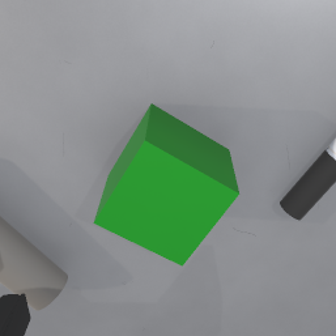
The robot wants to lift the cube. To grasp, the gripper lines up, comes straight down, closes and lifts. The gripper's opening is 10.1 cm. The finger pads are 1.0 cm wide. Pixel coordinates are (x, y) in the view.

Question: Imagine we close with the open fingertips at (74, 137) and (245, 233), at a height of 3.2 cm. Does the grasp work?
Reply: Yes.
